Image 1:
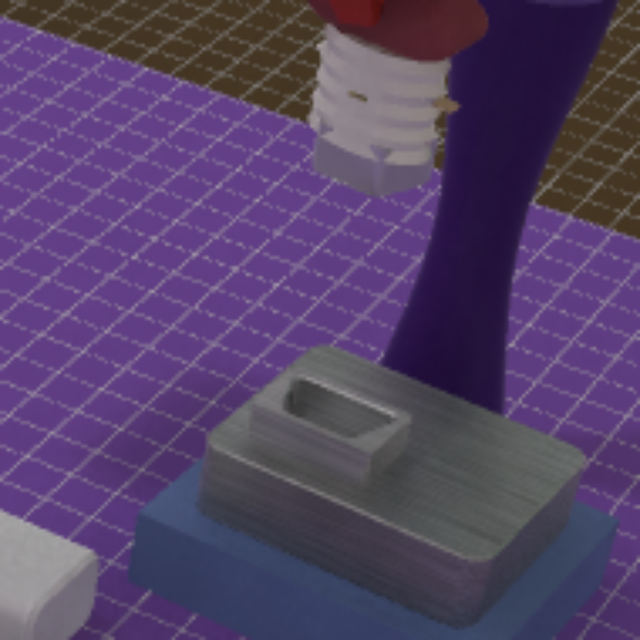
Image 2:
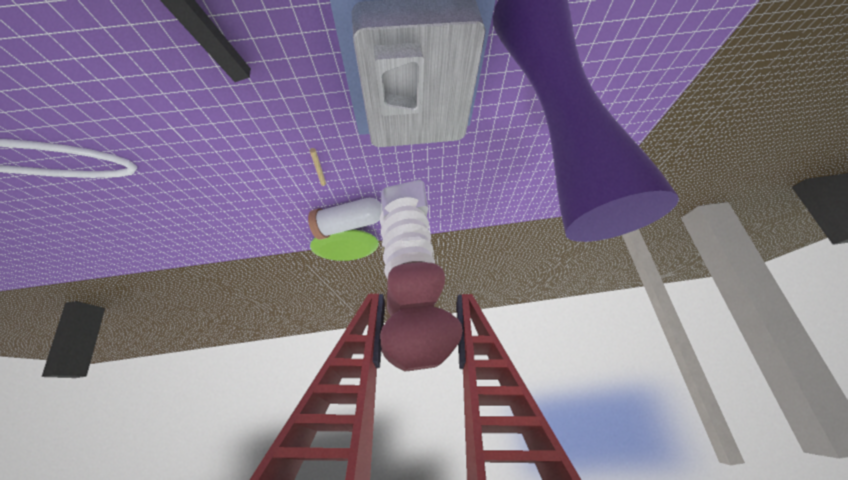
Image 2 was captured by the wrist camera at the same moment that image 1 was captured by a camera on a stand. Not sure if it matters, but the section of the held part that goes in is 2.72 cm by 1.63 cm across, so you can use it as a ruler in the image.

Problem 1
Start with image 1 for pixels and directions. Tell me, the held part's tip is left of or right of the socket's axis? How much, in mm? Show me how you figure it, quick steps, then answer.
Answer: Tip at x=361, y=172, socket at x=332, y=408
Gap along the axis ≈ 65.4 mm
Pushed straight in, it lands at x=311, y=417
Its miss has a component of 18.7 px left
Scale that way ≈ 4.17 px/mm
Offset = 18.7 / 4.17 = 4.5 mm
Final answer: 4.5 mm left
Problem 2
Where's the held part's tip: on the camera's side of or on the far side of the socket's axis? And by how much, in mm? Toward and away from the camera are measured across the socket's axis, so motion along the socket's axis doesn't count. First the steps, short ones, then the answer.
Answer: Image 1: tip at x=361, y=172, socket at x=332, y=408
Image 2: tip at x=401, y=199, socket at x=400, y=88
Let g be the gap along the axis, d the offset away from image 1's camera, and s the offset to the right in image 1
s ≈ -4.5 mm
In image 1 it looks 52.7 mm out along the axis: 0.85 g + 0.53 d = 52.7
In image 2 it looks -6.4 mm across the axis (right is positive): 0.95 d + 0.3 s = -6.4
Solving: g = 65.3 mm, d = -5.3 mm
Final answer: 5.3 mm to the camera's side
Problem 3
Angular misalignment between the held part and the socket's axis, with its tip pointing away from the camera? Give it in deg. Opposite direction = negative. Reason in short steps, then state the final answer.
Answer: If it were straight, the held part would be seen about 63° from end-on
It's seen about 63° from end-on
Its tail end leans 63 - 63 = 0°
Final answer: 0
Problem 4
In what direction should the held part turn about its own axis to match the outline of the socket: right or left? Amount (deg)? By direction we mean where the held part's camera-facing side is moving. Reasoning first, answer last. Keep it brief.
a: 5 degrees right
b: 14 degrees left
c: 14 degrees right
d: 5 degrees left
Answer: Across its tip, its midline runs from x=314, y=151 to x=409, y=193
Matched to the socket, that would run from x=312, y=153 to x=412, y=191
So it's rolled about 5° left
Final answer: a
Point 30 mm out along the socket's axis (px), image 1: x=355, y=301
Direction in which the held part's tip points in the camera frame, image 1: [-0.08, 0.74, 0.66]
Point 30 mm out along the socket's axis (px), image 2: x=407, y=135
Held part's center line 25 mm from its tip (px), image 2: x=408, y=255
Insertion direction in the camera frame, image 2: [-0.13, -0.90, 0.42]
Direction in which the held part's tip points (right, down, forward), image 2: [-0.13, -0.90, 0.42]
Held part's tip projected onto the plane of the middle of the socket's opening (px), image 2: x=387, y=86
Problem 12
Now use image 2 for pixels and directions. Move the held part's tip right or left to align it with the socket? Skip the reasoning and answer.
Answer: Right
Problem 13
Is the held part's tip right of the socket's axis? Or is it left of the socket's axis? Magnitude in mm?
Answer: 6.5 mm left
